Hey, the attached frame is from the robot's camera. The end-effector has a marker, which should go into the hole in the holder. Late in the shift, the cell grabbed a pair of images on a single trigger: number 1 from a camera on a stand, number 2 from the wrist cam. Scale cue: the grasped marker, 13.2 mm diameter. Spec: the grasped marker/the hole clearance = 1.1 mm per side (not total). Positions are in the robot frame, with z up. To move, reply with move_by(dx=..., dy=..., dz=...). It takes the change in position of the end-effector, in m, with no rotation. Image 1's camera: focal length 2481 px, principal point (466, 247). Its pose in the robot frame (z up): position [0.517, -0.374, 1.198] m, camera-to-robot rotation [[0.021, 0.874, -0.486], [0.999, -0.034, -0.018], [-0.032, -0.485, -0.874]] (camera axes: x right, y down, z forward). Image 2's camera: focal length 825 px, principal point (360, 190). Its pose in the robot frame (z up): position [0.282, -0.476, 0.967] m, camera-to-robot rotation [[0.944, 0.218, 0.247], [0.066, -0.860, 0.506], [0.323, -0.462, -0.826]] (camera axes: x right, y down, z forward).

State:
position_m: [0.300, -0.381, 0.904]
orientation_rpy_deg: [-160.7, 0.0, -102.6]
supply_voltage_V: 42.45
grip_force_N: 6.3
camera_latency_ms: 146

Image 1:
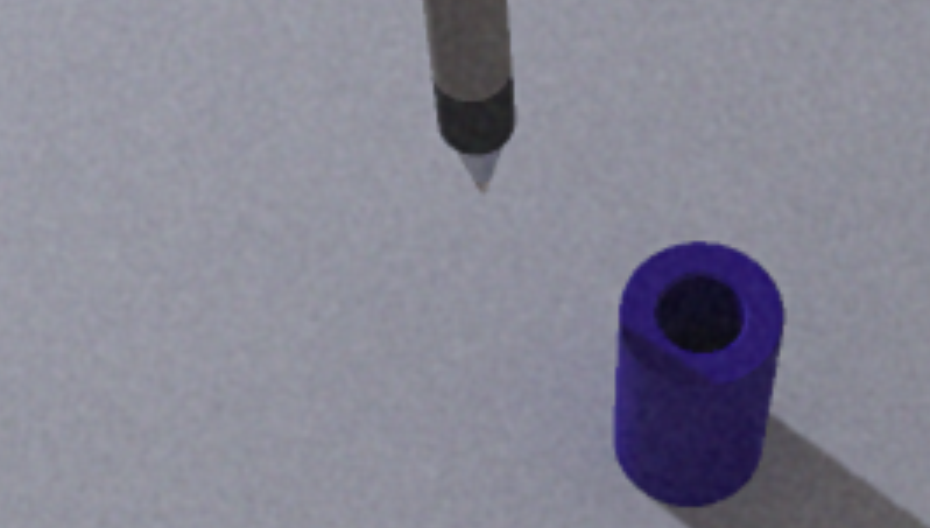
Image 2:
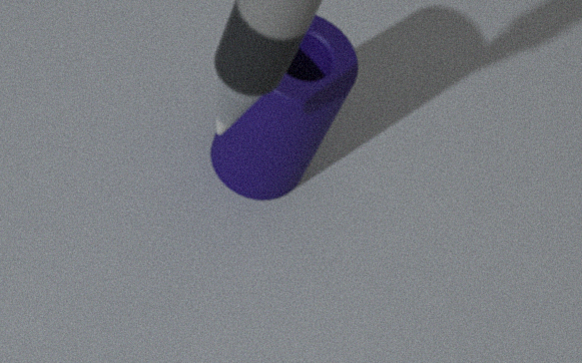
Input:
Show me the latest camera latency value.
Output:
146 ms
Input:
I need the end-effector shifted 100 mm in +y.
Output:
move_by(dx=0.000, dy=0.100, dz=0.000)
